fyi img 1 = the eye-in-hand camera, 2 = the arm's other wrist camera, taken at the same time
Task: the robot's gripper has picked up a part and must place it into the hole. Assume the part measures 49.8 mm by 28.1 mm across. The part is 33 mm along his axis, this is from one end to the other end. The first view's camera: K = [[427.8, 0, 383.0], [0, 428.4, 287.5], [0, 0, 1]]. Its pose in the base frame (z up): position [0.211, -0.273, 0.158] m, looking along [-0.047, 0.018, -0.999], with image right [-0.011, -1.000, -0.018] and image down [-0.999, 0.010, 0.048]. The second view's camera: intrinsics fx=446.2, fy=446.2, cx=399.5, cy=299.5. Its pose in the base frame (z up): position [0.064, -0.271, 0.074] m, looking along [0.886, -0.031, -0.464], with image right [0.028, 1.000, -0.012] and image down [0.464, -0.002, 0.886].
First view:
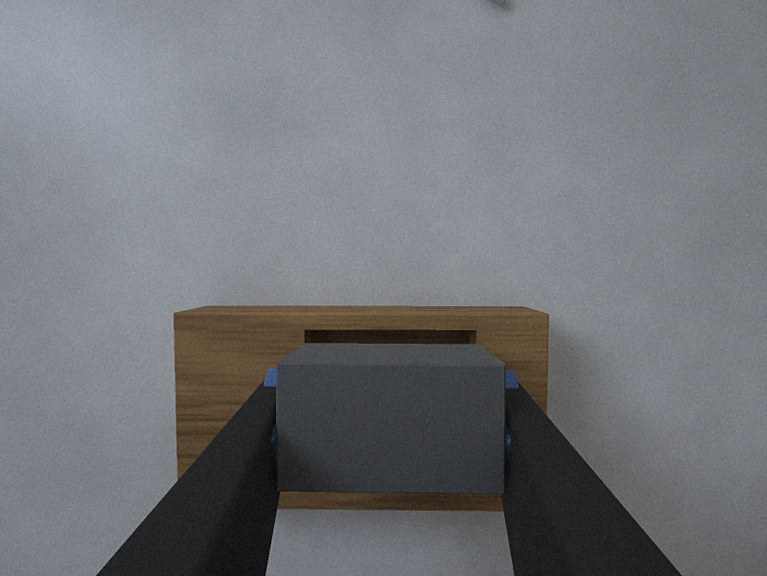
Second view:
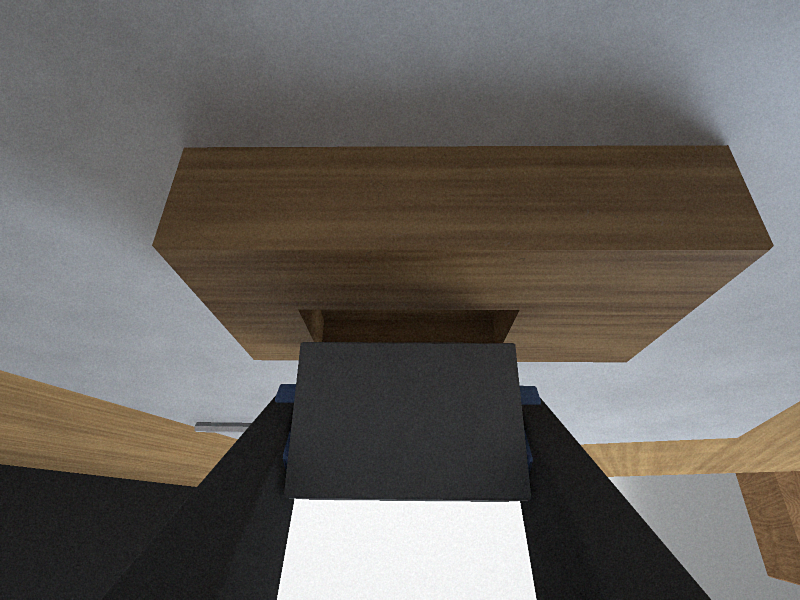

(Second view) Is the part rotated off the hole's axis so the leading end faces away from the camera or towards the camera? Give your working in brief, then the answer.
If it were straight, the part would be seen about 70° from end-on
It's seen about 73° from end-on
Its rear end leans 73 - 70 = 3° away from the camera, so its leading end points towards the camera
Answer: towards

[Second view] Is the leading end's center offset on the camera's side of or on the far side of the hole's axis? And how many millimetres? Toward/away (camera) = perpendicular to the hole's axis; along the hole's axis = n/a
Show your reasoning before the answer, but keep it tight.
The second view: leading end at [407, 359], hole at [408, 335]
The first view: leading end at [390, 391], hole at [390, 380]
Let g be the gap along the axis, d the offset away from the second view's camera, and s the offset to the right in the second view
s ≈ -0.2 mm
In the second view it looks 6.4 mm out along the axis: 0.92 g + 0.39 d = 6.4
In the first view it looks 3.2 mm out along the axis: 0.26 g - 0.97 d + 0.01 s = 3.2
Solving: g = 7.5 mm, d = -1.3 mm
Answer: camera's side, 1.3 mm

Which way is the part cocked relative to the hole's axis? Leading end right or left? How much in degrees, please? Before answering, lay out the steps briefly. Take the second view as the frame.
Leading end at [407, 359]
30 mm back along its center line: [407, 484]
If it were straight, that would be at [406, 483]
The difference has a component of 0.2 px right
At about 4.33 px/mm, that's 0.2 / 4.33 = 0.0 mm
Its rear end leans asin(0.0 / 30) = 0° that way
Answer: 0 degrees

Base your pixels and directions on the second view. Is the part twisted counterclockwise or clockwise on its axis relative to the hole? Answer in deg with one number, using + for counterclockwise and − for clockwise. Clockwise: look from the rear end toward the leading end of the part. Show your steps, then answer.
Across its leading end, its midline runs from [314, 359] to [501, 360]
Matched to the hole, that would run from [314, 359] to [501, 360]
So it's rolled about 0°
Answer: 0
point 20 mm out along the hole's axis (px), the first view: [389, 400]
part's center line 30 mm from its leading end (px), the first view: [390, 423]
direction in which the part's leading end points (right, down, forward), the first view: [0.02, 0.00, 1.00]
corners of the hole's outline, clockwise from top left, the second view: [297, 309], [519, 310], [496, 356], [320, 355]
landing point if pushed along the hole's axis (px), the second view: [407, 333]
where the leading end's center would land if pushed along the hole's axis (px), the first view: [390, 384]

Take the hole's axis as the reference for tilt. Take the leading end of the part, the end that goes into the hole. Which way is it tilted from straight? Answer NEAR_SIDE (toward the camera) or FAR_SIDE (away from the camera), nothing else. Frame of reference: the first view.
FAR_SIDE

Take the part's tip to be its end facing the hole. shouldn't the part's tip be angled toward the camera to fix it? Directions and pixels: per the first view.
yes

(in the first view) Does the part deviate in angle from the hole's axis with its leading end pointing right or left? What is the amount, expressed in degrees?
0 degrees
